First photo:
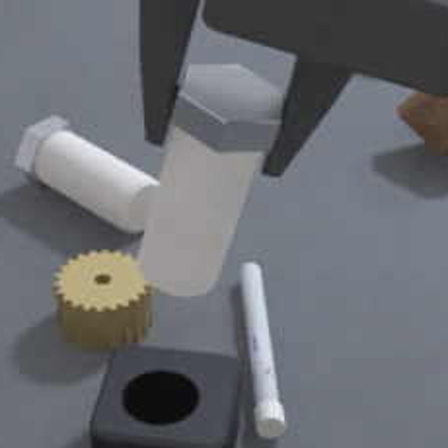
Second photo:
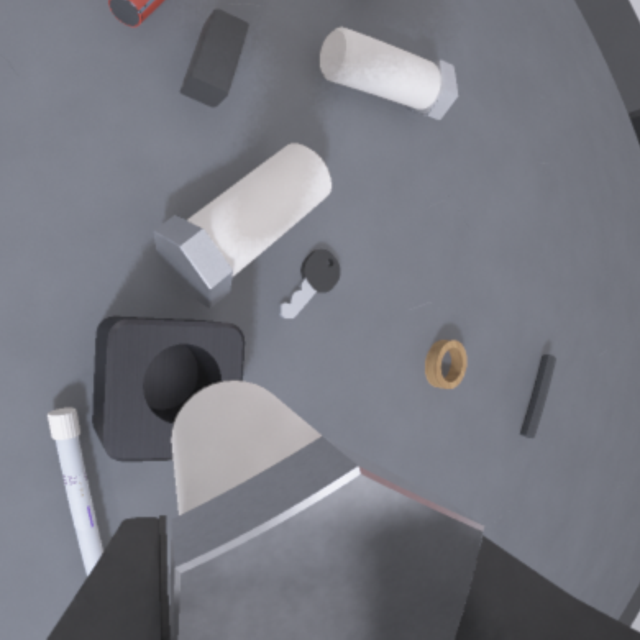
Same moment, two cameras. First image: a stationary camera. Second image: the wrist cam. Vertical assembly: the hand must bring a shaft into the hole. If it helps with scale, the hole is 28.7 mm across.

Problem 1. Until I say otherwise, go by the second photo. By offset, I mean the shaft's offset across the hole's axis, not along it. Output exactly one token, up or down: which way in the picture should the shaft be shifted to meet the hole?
up

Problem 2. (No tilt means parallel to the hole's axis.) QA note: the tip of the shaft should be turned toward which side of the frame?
Left

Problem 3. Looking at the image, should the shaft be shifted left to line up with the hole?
No

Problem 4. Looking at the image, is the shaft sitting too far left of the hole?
Yes

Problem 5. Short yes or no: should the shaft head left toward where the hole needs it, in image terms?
No
